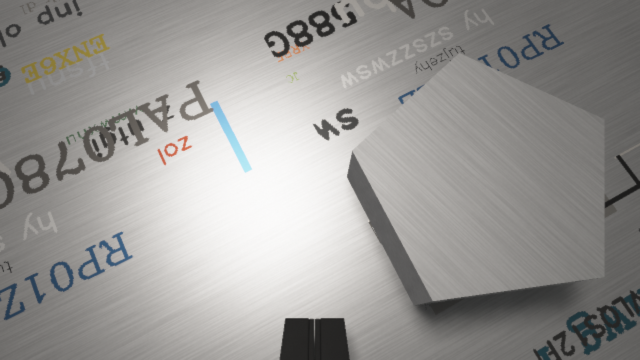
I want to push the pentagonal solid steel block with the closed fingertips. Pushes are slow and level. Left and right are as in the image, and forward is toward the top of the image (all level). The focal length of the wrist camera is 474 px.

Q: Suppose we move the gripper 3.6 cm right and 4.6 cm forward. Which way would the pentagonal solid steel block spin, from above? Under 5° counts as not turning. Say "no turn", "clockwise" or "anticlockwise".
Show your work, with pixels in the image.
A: The push goes from [314, 335] to [437, 169].
In the image, it goes mostly up.
The center of mass is at [475, 186]. Projected to the push's height, it's at [471, 190].
The push's line passes left of the center of mass.
Pushing up, left of the center of mass, turns it clockwise.
Answer: clockwise

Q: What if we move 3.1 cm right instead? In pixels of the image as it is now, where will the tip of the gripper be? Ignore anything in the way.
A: [433, 335]

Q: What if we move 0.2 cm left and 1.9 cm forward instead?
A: [309, 264]
